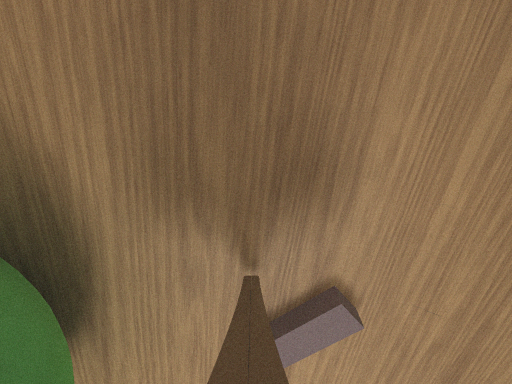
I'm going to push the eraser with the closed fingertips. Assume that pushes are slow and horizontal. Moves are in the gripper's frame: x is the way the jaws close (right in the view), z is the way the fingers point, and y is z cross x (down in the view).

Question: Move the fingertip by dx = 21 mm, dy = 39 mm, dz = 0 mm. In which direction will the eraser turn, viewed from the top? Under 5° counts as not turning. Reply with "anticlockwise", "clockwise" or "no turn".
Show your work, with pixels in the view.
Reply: The push goes from (251, 278) to (288, 329).
In the view, it goes mostly down.
The center of mass is at (305, 329).
The push's line passes left of the center of mass.
Pushing down, left of the center of mass, turns it counterclockwise.
Answer: anticlockwise

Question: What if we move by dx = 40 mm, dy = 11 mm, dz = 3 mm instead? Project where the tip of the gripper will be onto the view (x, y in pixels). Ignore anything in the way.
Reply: (324, 289)

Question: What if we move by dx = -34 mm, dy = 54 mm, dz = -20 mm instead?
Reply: (190, 382)
